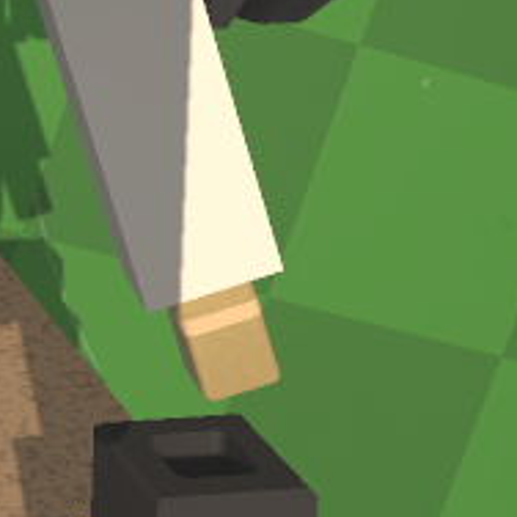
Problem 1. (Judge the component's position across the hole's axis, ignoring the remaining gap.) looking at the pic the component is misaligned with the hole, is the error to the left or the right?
to the right
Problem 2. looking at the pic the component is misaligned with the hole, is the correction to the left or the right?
to the left
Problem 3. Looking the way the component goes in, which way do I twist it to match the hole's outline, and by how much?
Counterclockwise, 7°
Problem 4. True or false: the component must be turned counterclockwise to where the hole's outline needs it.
True
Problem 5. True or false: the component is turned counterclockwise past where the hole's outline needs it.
False
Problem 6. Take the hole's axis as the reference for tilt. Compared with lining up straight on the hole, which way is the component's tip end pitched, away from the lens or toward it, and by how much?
Away from the lens, 8°
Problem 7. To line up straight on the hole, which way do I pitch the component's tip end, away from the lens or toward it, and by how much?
Toward the lens, 8°
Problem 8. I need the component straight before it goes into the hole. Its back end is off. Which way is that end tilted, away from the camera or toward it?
Toward the camera.
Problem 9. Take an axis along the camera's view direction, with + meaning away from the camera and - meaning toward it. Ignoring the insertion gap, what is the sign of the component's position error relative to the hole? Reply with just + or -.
+
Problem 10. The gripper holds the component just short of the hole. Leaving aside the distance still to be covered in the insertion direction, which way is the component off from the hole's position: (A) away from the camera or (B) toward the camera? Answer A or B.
A
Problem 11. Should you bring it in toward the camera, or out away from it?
In toward the camera
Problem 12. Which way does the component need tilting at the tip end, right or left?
Left
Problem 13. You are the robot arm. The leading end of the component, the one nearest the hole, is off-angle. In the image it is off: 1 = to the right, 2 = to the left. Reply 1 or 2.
1
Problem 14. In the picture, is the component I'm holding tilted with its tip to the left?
No
